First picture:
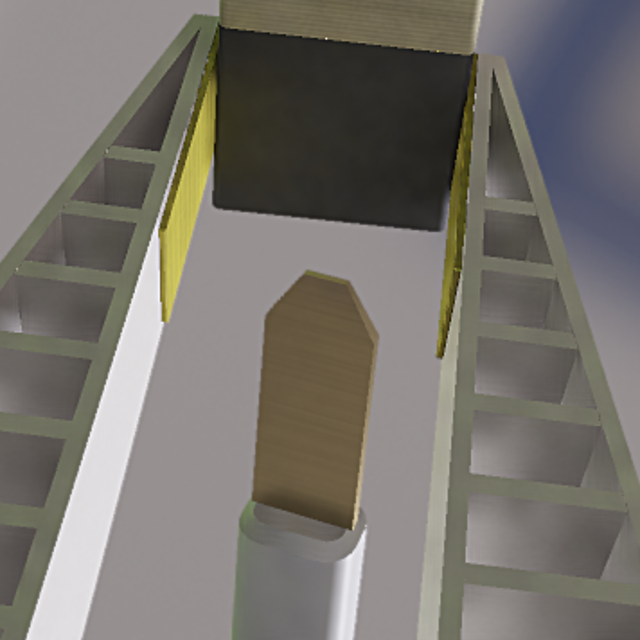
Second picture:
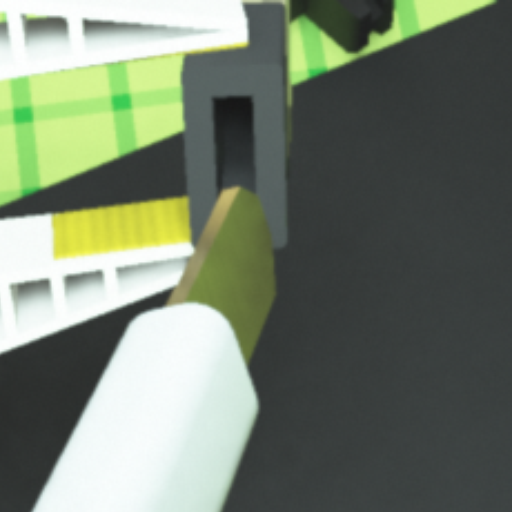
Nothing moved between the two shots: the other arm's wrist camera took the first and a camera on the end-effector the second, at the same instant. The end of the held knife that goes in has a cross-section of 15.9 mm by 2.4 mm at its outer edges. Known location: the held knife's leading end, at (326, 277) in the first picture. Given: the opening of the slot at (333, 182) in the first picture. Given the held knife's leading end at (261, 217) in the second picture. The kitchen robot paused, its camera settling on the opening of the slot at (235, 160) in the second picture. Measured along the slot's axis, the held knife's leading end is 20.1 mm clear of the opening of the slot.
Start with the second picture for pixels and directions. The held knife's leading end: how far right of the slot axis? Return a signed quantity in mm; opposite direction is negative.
4.3

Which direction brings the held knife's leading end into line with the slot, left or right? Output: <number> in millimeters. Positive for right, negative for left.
-4.3

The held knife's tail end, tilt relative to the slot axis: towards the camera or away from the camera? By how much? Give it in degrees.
0 degrees

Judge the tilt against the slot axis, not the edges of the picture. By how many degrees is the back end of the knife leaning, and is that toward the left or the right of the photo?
10°, toward the left.

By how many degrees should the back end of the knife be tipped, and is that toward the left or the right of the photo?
10°, toward the right.

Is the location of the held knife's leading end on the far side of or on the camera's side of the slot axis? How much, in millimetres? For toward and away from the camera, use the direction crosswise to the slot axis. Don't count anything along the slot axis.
Camera's side, 0.8 mm

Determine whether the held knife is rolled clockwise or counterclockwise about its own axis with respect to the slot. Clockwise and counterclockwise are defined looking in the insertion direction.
Counterclockwise

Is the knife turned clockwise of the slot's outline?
No.
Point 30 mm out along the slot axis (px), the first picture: (315, 351)
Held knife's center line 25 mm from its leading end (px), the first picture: (312, 422)
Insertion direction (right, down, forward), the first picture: [0.12, -0.81, -0.58]
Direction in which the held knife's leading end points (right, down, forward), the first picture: [0.11, -0.89, -0.44]
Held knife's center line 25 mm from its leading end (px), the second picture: (223, 302)
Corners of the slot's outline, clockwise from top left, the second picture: (211, 96), (252, 95), (257, 221), (218, 223)
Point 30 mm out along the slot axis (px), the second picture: (226, 254)
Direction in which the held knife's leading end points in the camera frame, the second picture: [0.24, -0.63, 0.74]
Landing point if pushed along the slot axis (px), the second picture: (264, 157)
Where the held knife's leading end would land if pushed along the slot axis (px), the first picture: (338, 161)

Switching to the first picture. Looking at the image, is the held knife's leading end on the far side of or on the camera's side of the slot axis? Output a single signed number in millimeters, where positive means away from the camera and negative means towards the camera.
4.3
